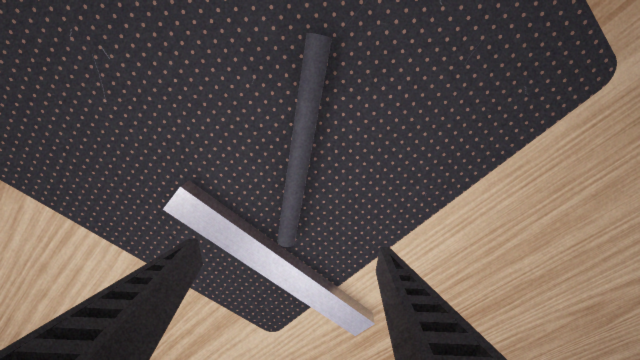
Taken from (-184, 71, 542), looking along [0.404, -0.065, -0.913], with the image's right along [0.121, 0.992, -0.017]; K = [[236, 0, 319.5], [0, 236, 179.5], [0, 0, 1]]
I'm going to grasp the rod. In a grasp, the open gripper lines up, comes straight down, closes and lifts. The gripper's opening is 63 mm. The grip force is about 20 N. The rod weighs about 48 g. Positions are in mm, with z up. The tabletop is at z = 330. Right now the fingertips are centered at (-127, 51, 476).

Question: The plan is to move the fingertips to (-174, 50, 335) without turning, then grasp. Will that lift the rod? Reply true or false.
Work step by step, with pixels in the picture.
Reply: Open fingertips: (262, 89) and (339, 93)
Their height above the table: 5 mm
Way in: clear.
The fingers overlap it by 14 mm from their tips.
Width at the pads: 19 mm
Once gripped, the pads press on it about 5° from head-on.
Weight: about 48 g
Center of mass: (299, 157), 56 mm horizontally from the middle of where it's gripped
The pads can hold that.
Answer: true

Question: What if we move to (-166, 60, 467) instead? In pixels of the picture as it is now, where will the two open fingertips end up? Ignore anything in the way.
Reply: (201, 135) and (397, 143)

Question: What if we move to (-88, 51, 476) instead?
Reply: (230, 324) and (379, 330)

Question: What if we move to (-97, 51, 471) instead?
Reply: (229, 299) and (376, 305)

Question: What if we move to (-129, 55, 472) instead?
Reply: (214, 238) and (386, 246)

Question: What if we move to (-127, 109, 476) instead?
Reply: (364, 237) and (550, 245)

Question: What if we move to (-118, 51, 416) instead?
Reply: (253, 195) and (357, 200)

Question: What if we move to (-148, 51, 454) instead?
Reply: (209, 173) and (365, 179)

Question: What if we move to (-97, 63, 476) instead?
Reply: (253, 308) and (409, 315)
